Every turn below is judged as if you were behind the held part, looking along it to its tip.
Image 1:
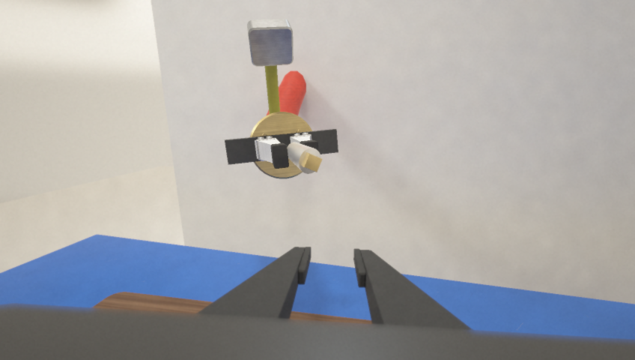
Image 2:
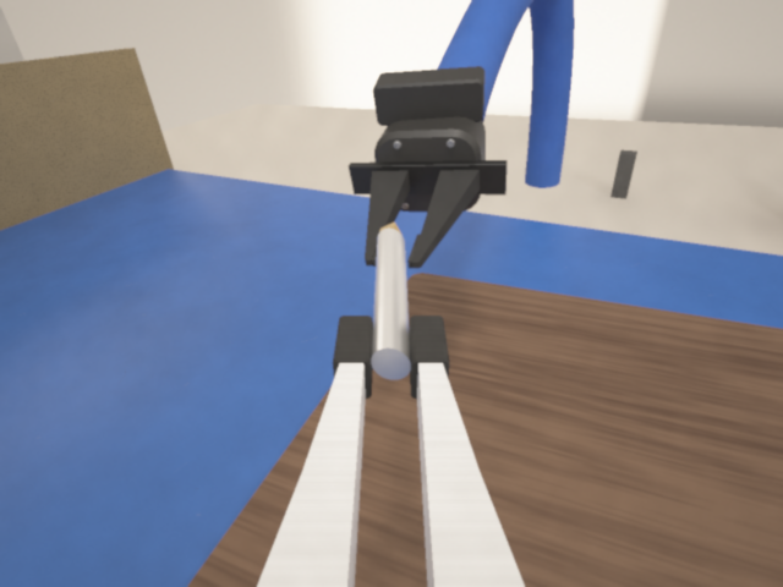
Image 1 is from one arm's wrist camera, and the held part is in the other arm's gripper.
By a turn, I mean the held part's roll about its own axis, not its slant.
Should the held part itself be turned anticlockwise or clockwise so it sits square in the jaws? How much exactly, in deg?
28 degrees clockwise
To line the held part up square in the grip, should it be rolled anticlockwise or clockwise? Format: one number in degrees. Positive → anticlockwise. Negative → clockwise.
-28
